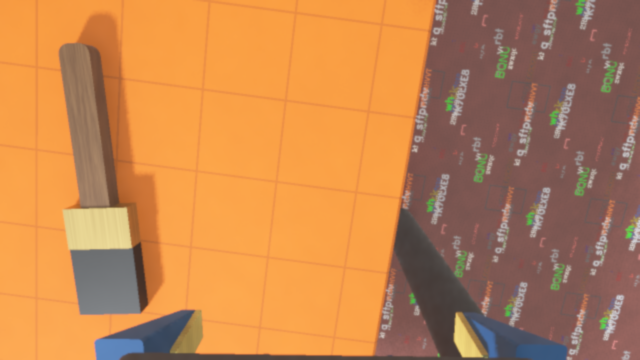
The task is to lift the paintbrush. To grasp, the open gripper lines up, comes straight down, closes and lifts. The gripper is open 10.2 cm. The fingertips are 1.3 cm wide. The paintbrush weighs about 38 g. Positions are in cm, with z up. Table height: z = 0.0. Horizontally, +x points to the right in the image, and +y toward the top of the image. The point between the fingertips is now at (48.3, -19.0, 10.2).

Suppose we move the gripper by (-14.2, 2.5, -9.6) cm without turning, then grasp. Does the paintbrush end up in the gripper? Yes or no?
Yes

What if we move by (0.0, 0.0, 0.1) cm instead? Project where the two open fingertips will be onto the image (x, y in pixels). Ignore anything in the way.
(202, 324) and (455, 328)

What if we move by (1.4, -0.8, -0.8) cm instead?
(242, 330) and (481, 333)

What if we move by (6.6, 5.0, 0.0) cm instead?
(367, 206) and (639, 207)

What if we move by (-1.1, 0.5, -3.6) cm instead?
(202, 274) and (410, 276)
